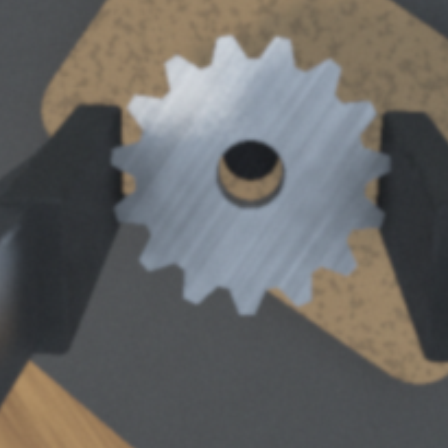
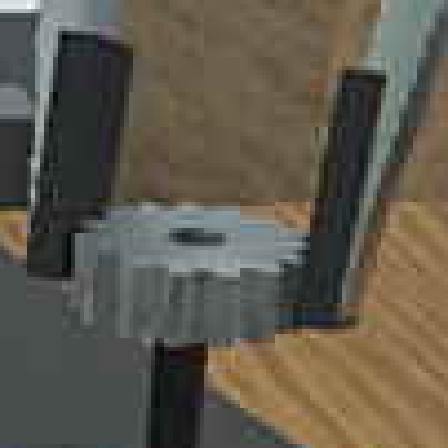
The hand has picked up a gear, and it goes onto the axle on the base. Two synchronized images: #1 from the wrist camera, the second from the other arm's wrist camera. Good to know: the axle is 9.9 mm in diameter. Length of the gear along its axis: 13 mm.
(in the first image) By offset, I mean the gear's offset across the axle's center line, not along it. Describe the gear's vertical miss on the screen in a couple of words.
Too far down
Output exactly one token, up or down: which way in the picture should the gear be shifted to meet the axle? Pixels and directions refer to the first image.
up
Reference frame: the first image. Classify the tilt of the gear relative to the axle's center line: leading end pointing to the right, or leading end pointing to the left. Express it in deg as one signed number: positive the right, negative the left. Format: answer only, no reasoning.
0.6
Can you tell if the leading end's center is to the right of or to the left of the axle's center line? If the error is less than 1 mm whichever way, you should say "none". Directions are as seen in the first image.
none
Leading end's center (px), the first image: (250, 168)
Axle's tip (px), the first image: (250, 152)
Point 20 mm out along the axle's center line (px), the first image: (252, 159)
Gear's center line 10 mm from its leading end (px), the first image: (250, 173)
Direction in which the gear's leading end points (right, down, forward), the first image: [0.00, 0.01, 1.00]
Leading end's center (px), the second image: (189, 307)
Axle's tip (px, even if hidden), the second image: (182, 332)
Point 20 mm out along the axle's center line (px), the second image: (192, 220)
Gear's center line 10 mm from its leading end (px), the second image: (194, 251)
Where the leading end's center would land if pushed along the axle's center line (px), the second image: (187, 328)
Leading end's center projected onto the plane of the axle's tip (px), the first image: (250, 166)
